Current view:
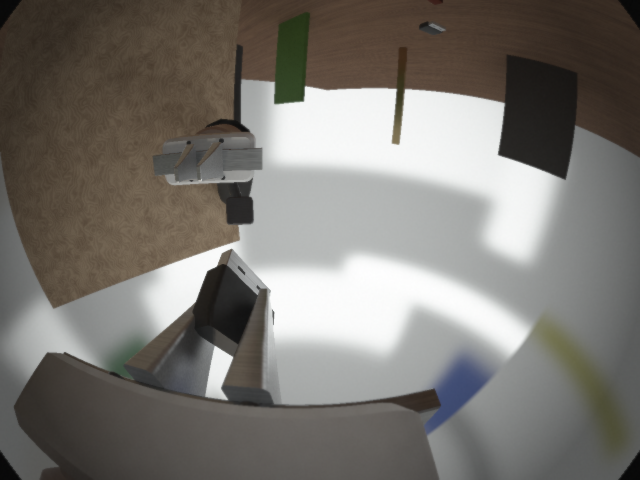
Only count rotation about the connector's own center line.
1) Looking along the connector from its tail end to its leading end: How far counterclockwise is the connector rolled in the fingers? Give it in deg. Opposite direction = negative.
25.9

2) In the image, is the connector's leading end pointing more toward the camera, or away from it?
away

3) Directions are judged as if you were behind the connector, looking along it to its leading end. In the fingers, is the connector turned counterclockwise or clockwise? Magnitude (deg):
25.9° counterclockwise
